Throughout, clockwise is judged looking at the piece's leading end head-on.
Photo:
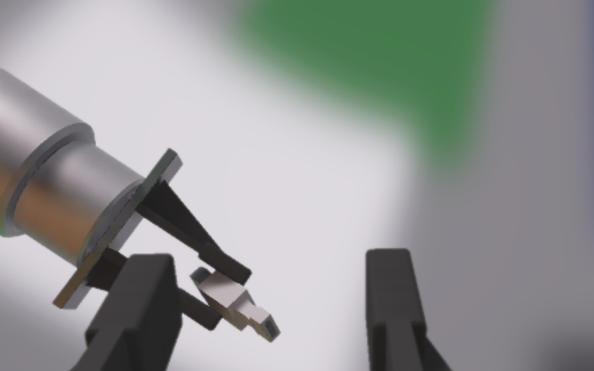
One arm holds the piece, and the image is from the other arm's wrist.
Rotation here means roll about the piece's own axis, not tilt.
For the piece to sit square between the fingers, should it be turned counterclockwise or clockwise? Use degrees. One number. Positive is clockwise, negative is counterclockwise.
-18
